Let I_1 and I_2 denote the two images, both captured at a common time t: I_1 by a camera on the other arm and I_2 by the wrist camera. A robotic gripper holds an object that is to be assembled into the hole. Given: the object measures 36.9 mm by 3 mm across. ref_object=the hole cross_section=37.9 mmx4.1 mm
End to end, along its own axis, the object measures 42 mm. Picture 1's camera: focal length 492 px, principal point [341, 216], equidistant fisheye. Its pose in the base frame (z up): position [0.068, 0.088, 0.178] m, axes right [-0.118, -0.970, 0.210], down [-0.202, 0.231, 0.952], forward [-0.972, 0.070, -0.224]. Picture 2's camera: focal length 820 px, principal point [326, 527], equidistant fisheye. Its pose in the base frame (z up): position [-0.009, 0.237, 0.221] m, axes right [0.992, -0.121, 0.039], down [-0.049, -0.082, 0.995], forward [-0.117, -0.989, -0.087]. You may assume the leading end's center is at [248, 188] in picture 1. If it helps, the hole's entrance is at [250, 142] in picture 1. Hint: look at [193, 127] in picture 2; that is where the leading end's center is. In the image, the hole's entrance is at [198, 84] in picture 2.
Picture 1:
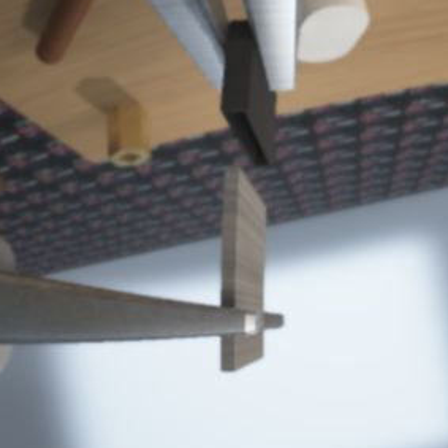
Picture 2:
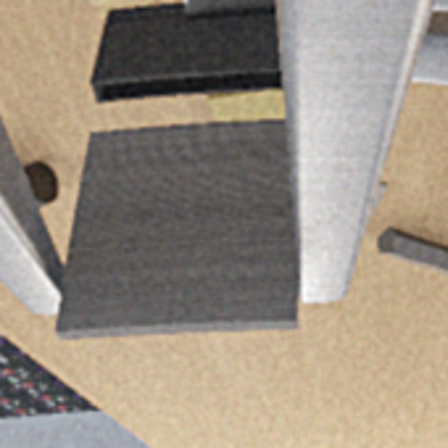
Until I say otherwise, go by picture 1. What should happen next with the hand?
It's lined up and straight, so guide it straight in.
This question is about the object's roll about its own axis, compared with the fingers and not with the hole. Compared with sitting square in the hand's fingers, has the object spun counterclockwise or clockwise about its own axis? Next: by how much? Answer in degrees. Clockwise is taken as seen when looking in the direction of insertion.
0°
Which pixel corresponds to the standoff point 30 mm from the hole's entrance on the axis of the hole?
[246, 263]
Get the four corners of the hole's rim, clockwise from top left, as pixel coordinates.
[226, 112], [244, 112], [269, 165], [255, 165]
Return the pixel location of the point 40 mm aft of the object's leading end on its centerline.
[245, 355]
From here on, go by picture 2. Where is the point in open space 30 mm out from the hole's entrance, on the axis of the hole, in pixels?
[185, 206]
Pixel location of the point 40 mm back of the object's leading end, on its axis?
[175, 318]
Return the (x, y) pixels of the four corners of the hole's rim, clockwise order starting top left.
[96, 85], [302, 71], [303, 87], [101, 100]
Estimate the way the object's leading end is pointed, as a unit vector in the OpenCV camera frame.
[-0.01, -0.96, 0.29]
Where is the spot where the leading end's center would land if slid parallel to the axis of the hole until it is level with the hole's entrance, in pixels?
[198, 84]
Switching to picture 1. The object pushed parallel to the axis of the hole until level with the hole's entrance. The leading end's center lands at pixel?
[250, 142]
